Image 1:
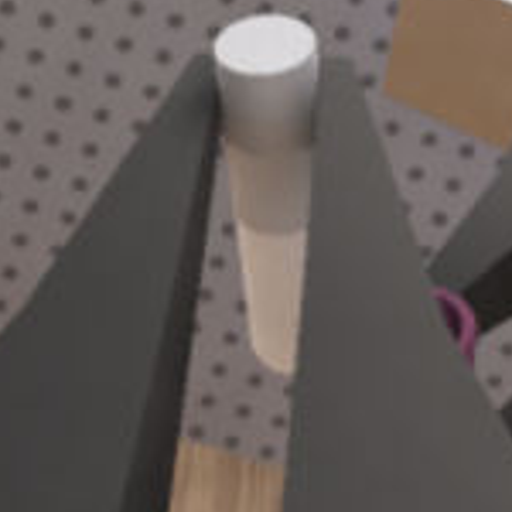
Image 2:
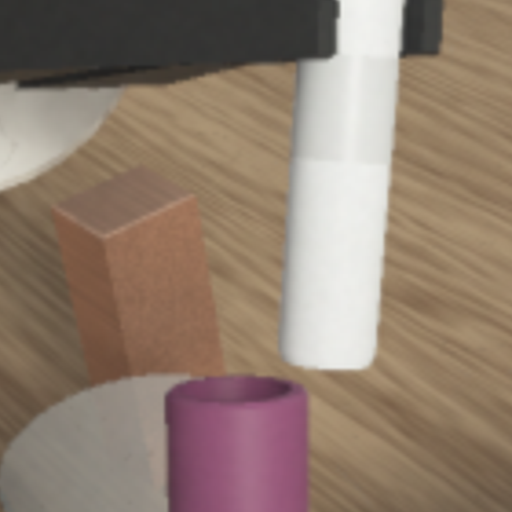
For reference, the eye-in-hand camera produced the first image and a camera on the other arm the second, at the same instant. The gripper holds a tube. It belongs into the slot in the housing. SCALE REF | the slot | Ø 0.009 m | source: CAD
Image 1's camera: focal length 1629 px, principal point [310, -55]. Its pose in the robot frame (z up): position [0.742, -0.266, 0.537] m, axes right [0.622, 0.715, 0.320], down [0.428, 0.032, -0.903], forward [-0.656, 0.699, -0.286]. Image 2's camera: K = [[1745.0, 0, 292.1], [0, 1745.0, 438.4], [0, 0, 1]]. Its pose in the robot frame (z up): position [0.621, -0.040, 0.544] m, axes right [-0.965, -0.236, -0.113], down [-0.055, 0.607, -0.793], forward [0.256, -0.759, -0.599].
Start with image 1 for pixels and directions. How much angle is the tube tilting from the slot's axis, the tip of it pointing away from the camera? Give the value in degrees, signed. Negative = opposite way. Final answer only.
-1

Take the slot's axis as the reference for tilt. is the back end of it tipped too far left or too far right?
left

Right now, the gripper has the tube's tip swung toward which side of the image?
Right

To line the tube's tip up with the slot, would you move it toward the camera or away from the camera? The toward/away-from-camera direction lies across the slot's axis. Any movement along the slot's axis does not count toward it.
Away

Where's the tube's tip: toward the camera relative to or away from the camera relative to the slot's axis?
Toward

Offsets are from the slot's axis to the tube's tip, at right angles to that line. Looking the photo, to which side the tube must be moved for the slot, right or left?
Right

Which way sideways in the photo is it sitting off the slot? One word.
left
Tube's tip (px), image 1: [297, 343]
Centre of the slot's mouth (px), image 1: [415, 323]
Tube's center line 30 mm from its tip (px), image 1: [269, 86]
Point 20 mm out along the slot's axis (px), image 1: [424, 163]
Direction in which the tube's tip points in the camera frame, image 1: [0.07, 0.85, 0.52]
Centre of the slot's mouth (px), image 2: [236, 388]
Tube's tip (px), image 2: [325, 361]
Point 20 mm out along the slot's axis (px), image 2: [232, 138]
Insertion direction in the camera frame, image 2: [0.01, 0.97, 0.24]
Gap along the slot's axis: 0 mm
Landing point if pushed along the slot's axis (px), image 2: [325, 365]
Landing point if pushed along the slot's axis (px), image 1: [297, 346]

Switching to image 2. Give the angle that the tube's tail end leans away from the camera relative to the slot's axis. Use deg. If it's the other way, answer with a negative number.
+1
